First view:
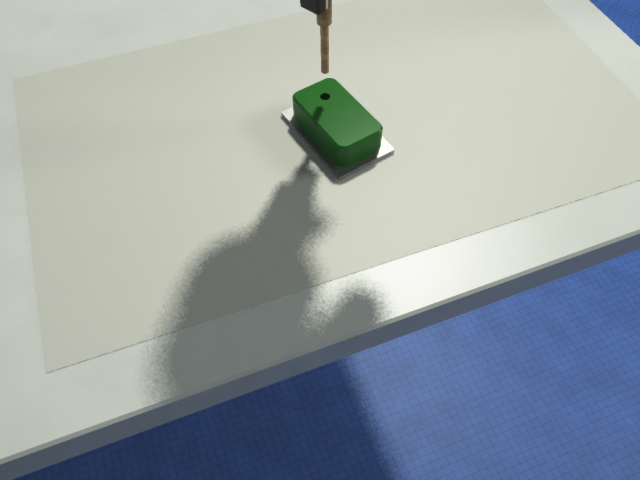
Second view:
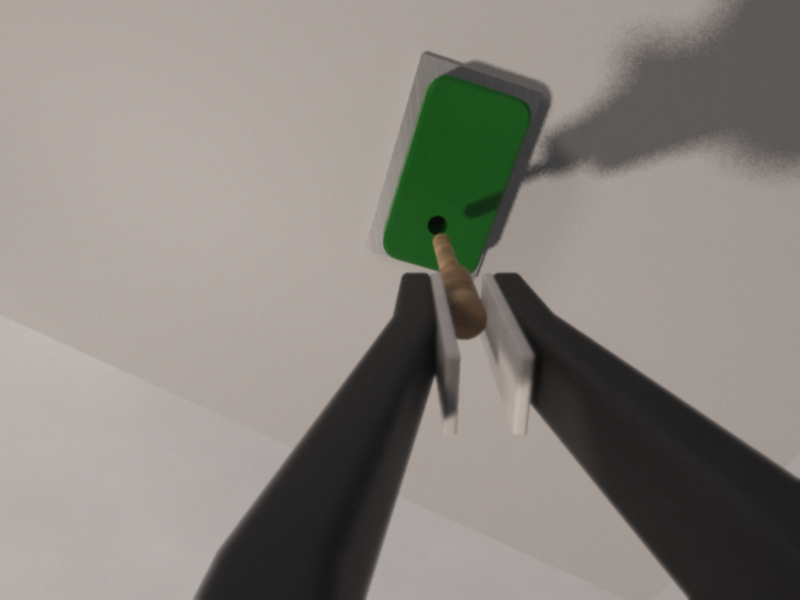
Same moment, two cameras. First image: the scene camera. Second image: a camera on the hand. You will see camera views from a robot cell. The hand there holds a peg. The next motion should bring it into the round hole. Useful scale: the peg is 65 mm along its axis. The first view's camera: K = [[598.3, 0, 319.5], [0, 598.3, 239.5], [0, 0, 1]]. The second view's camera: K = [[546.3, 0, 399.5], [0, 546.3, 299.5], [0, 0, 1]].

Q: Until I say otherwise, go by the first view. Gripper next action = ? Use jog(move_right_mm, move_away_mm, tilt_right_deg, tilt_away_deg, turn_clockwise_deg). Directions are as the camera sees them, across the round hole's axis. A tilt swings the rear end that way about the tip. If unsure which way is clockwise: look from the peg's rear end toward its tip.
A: jog(-0.2, -0.2, 1, 0, 0)
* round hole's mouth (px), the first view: [325, 96]
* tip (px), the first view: [325, 71]
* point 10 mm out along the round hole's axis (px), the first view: [324, 85]
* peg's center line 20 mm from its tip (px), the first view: [324, 46]
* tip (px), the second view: [441, 241]
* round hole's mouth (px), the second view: [437, 225]
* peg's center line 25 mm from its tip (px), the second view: [448, 264]
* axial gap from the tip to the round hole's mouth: 23 mm
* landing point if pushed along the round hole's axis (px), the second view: [436, 225]
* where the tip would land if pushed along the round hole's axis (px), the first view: [325, 96]
